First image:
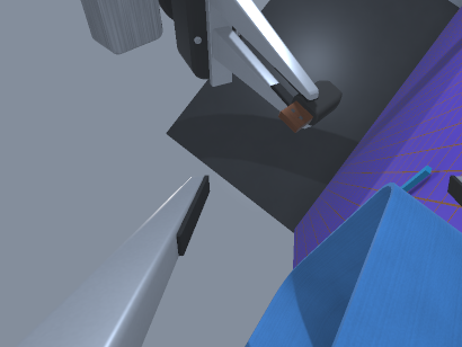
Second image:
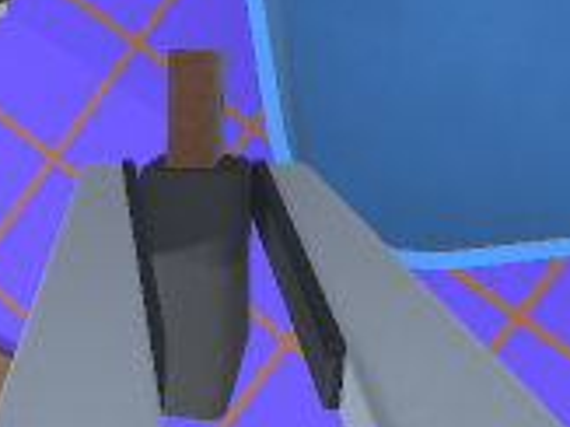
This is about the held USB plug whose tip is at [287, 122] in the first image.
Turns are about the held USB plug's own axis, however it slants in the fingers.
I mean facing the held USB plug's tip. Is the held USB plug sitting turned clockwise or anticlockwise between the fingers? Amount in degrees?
clockwise, 16 deg
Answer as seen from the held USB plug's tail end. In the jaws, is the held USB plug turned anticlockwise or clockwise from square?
anticlockwise
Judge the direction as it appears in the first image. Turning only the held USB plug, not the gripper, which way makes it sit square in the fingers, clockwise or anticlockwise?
anticlockwise
